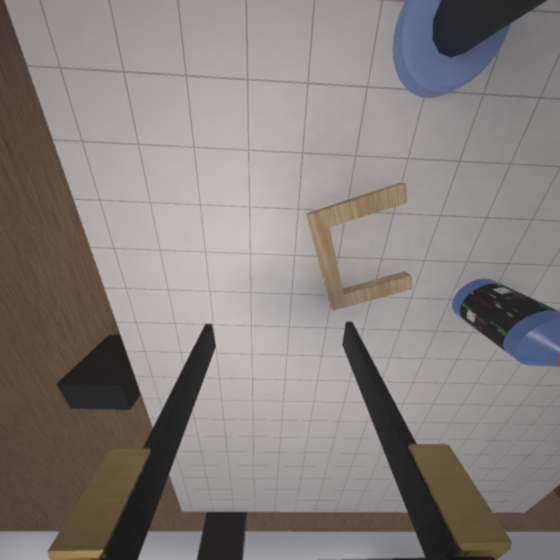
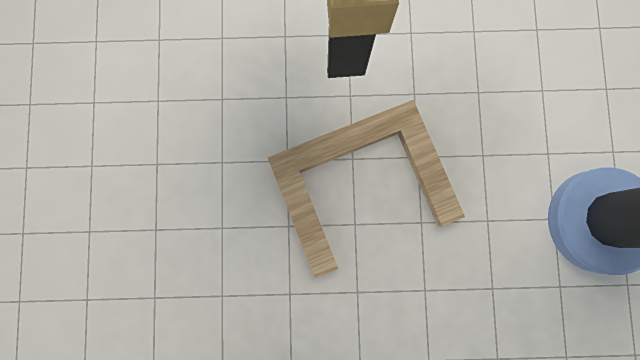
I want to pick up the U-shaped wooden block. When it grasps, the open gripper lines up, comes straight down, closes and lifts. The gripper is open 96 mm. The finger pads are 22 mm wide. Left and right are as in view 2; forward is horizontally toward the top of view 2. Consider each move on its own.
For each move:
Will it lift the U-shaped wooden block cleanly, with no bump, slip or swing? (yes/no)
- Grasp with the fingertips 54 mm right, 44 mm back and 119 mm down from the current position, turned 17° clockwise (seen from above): no
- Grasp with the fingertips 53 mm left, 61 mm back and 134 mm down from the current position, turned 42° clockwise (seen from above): no
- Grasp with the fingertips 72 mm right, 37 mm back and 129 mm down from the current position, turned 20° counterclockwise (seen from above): no
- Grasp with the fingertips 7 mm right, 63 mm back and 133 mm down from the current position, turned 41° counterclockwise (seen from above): yes
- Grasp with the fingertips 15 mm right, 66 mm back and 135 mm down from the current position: yes
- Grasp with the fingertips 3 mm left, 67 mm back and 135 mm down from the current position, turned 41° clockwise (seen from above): no
